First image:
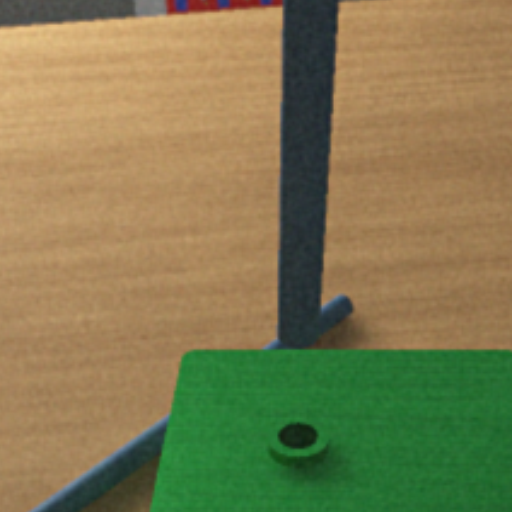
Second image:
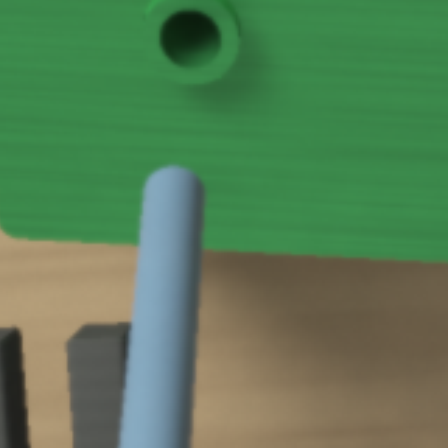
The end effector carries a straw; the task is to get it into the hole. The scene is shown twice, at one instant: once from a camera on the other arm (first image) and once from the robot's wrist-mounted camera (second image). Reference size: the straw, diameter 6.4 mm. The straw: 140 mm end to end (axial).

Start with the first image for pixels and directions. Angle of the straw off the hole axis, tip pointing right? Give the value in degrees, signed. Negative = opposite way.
-2.1

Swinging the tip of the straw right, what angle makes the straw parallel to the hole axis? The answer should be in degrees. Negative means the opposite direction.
2.1

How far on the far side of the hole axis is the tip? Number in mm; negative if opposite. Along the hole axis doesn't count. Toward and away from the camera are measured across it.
-5.4

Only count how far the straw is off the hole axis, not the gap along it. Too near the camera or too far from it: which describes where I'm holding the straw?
Too near the camera.

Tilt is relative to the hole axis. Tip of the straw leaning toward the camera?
No

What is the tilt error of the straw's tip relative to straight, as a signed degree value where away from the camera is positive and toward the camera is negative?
+3.4°
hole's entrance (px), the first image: (298, 435)
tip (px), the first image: (298, 335)
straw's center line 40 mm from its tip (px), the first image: (308, 61)
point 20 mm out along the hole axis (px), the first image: (297, 340)
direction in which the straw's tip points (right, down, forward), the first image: [0.02, 0.68, 0.73]
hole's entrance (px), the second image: (190, 39)
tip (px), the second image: (175, 193)
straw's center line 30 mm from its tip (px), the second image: (161, 374)
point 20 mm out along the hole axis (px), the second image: (176, 124)
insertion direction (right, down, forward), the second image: [0.04, -0.68, 0.74]
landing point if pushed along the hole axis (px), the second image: (192, 83)
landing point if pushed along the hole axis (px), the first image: (298, 456)
